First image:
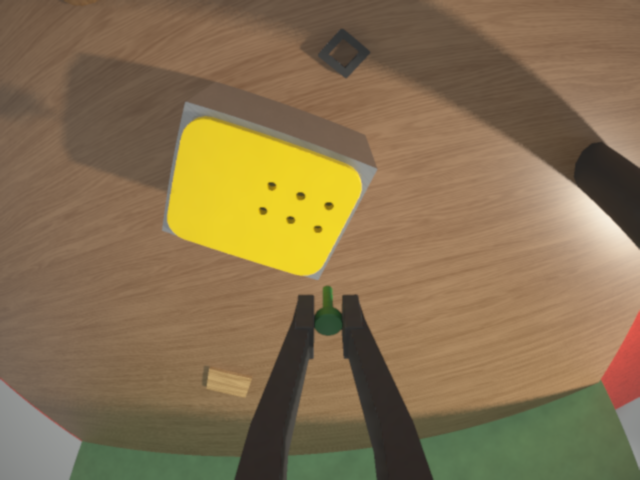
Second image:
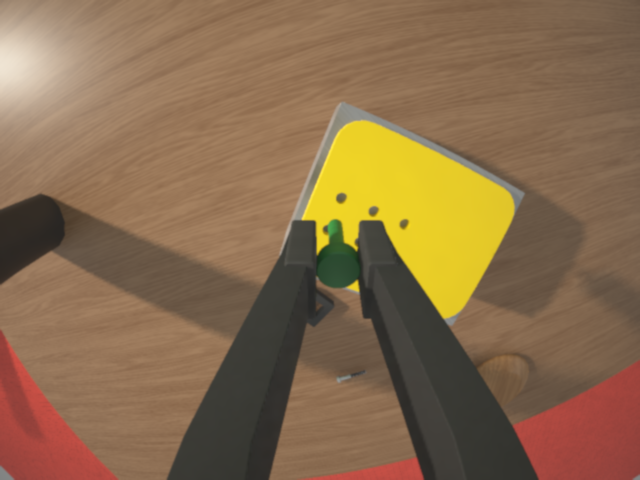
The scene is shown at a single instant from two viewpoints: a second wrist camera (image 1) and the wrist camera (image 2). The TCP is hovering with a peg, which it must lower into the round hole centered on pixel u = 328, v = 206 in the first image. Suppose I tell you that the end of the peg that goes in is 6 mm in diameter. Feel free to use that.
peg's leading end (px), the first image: (327, 289)
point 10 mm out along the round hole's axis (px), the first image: (329, 213)
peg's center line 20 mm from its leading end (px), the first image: (328, 310)
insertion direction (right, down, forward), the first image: [0.00, -0.59, 0.81]
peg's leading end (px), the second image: (335, 225)
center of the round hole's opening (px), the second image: (328, 230)
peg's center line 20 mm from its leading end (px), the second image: (337, 250)
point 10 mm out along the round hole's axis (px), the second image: (328, 235)
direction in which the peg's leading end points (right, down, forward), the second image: [0.01, -0.49, 0.87]
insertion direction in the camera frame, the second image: [0.00, -0.33, 0.94]
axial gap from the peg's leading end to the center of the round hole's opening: 60.7 mm
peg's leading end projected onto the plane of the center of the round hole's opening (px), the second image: (331, 194)
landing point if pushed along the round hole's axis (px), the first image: (326, 231)
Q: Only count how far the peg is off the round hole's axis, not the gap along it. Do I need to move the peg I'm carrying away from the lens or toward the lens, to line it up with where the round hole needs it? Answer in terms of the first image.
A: I need to move it toward the lens.
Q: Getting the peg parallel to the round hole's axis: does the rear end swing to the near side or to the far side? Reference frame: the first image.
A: far side
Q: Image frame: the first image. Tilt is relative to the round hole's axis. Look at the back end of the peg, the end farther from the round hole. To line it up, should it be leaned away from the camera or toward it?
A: Away
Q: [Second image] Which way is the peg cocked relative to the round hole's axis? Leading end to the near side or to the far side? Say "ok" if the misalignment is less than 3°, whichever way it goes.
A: near side
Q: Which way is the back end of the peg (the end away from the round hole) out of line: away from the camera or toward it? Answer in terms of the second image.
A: Away from the camera
